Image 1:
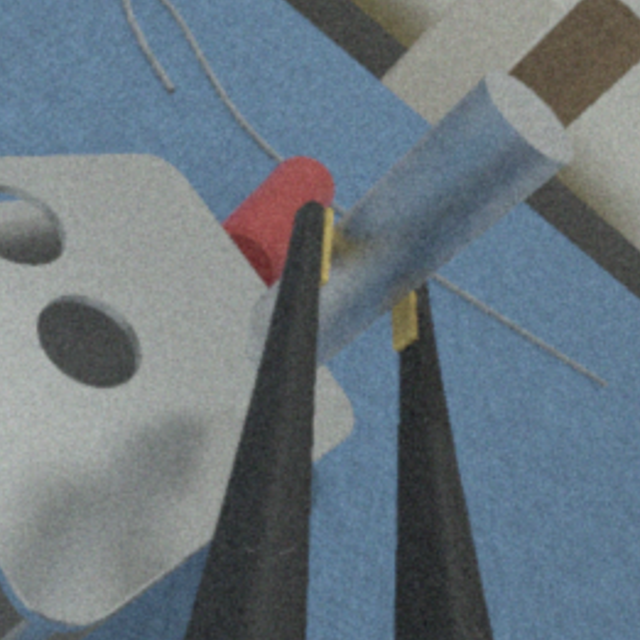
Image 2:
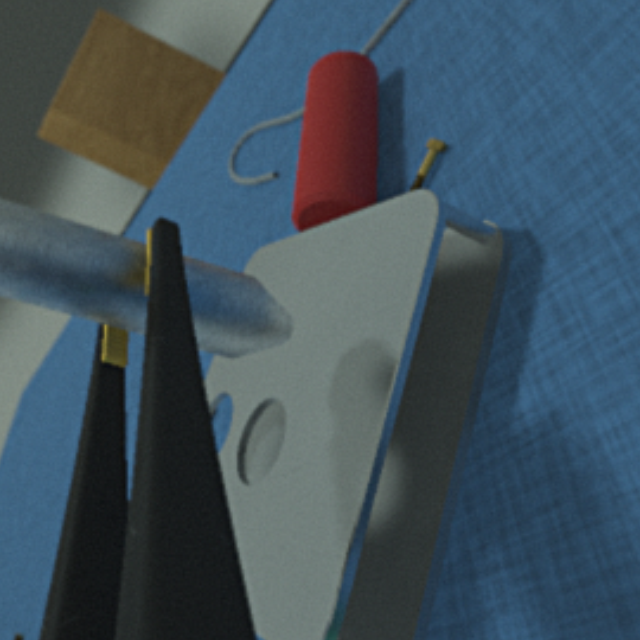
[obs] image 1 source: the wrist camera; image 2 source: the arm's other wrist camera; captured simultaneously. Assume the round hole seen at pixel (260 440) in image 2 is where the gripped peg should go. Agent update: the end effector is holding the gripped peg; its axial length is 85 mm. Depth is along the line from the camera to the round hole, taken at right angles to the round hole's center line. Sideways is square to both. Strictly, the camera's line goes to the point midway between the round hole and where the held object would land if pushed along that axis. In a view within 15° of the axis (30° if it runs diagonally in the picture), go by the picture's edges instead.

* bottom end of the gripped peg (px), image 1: [260, 359]
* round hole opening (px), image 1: [91, 339]
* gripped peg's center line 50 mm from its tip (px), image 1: [397, 235]
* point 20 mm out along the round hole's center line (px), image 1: [140, 283]
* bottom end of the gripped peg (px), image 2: [284, 329]
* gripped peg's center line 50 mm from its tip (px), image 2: [92, 274]
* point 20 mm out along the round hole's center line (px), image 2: [195, 413]
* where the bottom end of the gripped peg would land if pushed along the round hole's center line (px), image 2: [334, 352]
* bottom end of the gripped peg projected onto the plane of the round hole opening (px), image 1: [224, 394]
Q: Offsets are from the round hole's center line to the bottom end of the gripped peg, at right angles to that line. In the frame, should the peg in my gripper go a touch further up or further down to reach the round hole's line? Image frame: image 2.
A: down
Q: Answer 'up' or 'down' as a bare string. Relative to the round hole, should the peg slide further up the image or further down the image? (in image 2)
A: down
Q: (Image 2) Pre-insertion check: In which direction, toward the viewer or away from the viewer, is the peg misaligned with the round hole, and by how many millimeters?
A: Toward the viewer, 19.5 mm
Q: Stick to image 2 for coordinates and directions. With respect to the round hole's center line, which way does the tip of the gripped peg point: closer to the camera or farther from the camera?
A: farther
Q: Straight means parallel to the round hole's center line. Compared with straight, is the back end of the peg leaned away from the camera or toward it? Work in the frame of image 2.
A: Toward the camera
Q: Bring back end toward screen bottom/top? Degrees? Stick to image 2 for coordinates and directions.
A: Toward screen top, 8°
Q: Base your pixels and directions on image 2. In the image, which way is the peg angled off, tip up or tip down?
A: Tip up
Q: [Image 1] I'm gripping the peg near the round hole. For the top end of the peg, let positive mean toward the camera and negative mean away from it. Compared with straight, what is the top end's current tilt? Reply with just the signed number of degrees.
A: 9
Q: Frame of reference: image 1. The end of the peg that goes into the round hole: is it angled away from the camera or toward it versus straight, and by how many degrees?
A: Away from the camera, 9°
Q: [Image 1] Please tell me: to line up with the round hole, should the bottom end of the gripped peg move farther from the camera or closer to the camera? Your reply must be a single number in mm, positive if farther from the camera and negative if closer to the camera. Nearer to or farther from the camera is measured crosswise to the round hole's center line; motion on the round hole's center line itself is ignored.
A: -16.4
